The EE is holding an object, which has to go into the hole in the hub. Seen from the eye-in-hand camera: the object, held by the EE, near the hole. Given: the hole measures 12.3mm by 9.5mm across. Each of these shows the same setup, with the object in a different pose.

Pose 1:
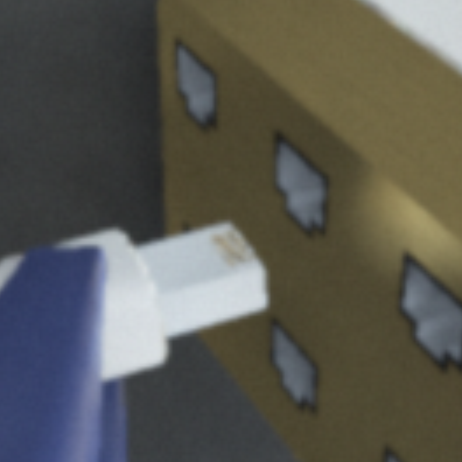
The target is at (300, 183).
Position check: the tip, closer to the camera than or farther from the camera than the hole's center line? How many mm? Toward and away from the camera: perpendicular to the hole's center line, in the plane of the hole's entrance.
1 mm closer
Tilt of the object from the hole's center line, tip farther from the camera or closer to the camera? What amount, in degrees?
6.3° closer

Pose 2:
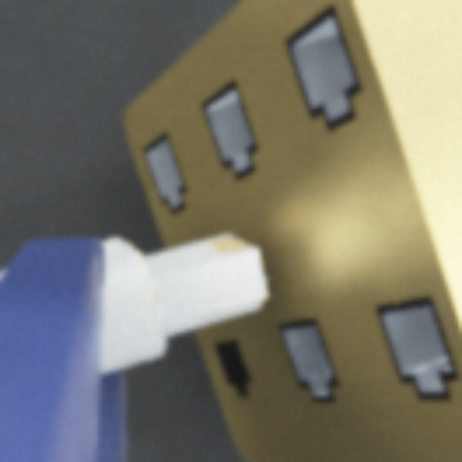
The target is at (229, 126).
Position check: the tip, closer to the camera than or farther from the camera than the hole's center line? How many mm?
0 mm
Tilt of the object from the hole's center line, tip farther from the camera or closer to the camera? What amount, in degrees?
3.8° closer

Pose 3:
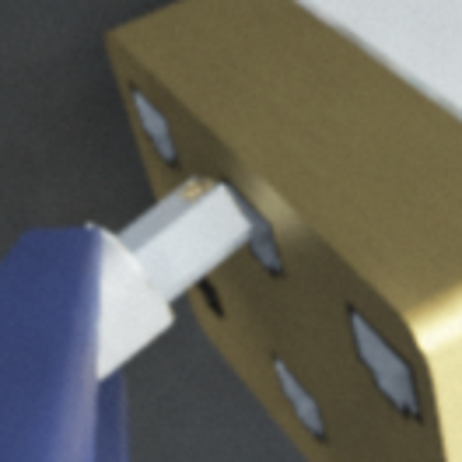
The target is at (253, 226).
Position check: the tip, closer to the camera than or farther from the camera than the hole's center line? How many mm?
2 mm farther
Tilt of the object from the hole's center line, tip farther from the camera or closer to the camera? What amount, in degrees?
3.0° closer

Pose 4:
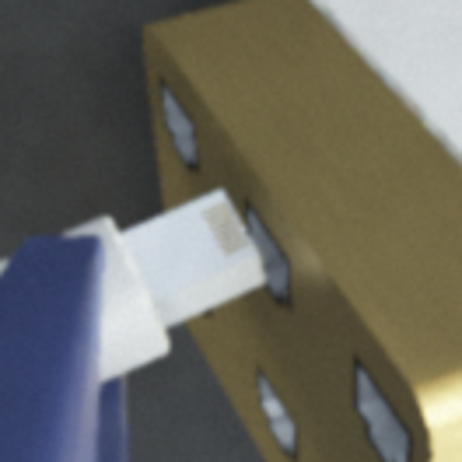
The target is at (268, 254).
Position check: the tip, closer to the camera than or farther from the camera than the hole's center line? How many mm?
3 mm closer
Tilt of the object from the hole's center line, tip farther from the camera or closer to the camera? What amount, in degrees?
7.4° closer

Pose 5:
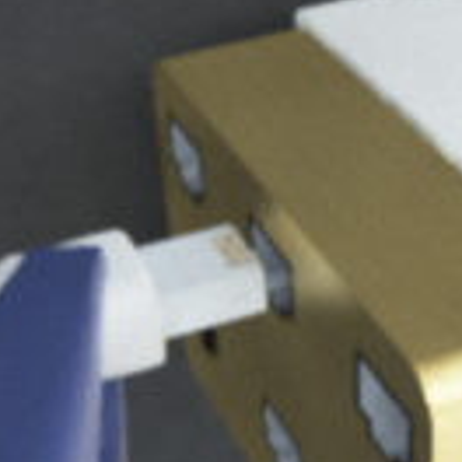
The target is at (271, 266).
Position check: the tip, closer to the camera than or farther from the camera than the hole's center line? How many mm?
1 mm farther
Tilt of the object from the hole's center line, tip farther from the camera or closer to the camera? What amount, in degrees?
0.4° closer

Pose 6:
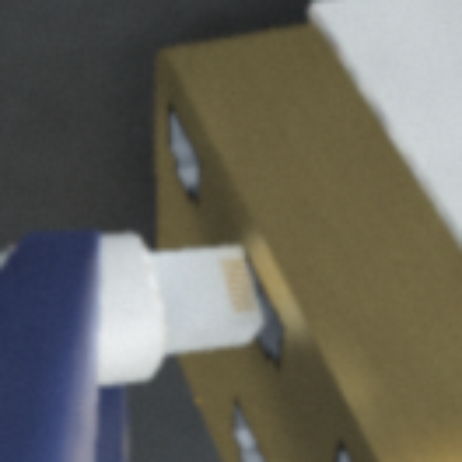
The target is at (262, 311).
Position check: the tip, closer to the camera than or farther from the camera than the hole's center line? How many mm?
2 mm farther
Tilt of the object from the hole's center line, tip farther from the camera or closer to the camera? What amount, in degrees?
8.5° farther

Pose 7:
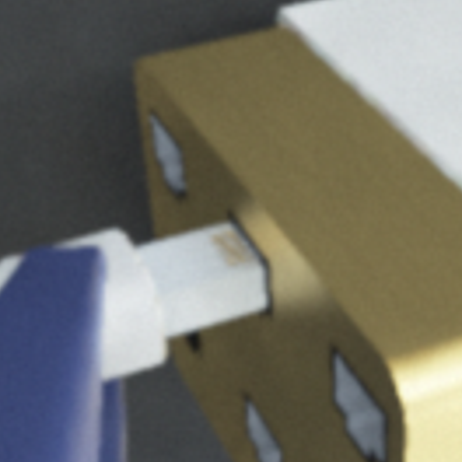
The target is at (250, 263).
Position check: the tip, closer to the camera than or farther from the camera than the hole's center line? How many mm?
0 mm
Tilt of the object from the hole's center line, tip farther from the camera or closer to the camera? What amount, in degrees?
0.0°

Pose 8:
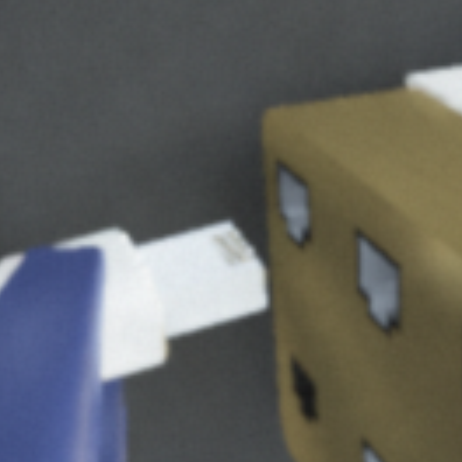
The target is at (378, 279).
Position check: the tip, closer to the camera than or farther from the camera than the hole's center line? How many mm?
10 mm farther
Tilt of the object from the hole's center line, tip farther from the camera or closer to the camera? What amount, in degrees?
1.4° farther
